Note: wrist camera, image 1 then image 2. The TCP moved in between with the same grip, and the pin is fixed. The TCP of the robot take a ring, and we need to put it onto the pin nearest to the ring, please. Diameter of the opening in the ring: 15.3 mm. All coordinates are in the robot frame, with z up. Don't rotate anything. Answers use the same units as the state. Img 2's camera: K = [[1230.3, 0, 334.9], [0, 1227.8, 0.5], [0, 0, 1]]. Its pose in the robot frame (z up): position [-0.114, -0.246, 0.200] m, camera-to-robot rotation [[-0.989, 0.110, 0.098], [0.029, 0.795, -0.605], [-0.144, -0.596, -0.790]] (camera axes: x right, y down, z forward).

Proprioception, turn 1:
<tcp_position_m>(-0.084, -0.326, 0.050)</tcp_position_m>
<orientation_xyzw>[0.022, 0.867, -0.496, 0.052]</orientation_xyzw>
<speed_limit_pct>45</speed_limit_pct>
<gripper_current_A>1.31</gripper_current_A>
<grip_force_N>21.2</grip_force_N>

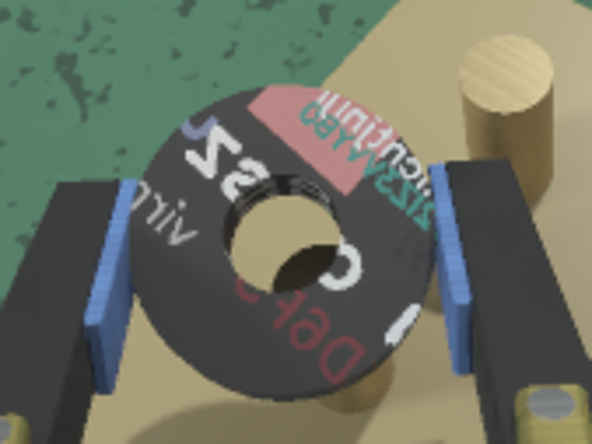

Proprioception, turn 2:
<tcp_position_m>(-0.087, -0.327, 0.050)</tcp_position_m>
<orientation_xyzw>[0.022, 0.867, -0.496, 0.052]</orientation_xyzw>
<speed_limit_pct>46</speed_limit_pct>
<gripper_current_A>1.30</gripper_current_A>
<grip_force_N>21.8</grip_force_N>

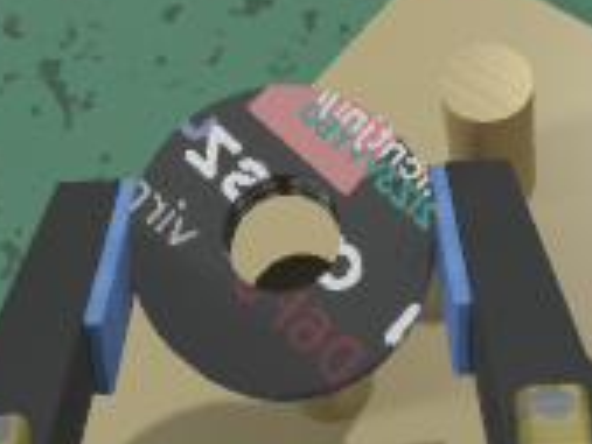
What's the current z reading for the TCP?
0.050
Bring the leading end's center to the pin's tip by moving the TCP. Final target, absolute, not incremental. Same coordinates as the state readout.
(-0.087, -0.322, 0.043)
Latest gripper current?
1.30 A
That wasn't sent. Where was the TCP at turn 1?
(-0.084, -0.326, 0.050)
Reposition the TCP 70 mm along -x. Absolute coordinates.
(-0.157, -0.327, 0.050)
